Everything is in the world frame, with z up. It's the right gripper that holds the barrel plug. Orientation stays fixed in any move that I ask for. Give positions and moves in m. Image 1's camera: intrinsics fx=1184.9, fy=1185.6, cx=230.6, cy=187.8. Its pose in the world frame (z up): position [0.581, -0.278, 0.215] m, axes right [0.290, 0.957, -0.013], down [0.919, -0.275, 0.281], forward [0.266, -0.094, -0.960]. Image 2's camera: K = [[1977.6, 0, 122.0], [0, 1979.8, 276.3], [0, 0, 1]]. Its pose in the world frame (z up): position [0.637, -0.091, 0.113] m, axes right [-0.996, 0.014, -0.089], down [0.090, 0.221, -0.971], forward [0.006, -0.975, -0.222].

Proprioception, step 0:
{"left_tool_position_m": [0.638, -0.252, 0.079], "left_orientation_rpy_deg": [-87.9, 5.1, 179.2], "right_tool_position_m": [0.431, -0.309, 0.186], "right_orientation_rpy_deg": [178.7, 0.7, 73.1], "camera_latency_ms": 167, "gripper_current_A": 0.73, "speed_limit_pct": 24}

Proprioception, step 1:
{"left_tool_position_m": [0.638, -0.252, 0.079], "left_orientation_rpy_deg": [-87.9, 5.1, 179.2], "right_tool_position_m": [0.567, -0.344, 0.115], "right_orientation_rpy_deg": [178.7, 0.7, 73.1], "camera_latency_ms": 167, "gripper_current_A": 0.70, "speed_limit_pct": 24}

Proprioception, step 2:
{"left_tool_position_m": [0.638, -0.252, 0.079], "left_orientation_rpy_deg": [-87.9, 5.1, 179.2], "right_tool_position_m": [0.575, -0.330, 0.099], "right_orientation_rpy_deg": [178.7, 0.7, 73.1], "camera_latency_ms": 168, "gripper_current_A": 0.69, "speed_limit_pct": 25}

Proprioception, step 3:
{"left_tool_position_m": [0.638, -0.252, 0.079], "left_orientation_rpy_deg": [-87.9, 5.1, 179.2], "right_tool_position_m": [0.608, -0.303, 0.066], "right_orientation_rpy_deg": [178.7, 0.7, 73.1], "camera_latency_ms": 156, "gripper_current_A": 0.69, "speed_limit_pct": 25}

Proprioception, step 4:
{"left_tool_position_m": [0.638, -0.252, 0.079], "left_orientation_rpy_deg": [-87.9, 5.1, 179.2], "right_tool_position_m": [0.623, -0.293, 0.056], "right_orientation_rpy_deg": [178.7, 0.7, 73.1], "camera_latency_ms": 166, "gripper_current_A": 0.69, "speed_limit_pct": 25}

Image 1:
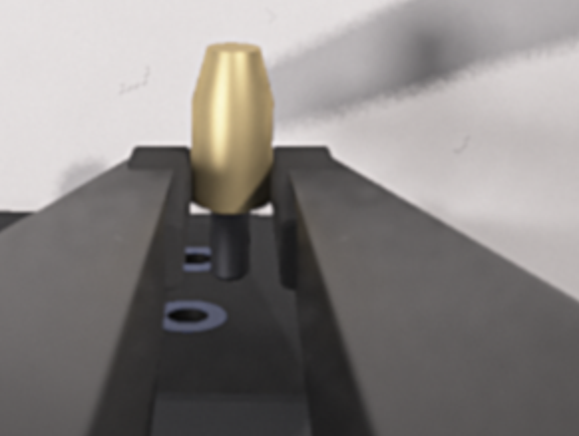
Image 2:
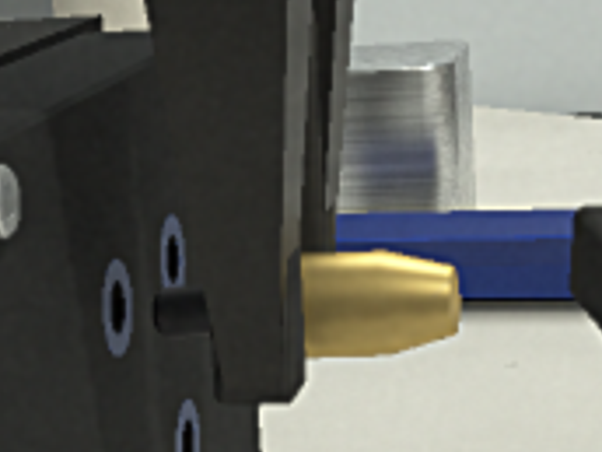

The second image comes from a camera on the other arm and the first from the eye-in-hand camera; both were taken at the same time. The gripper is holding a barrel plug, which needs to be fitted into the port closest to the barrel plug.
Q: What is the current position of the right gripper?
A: [0.623, -0.293, 0.056]
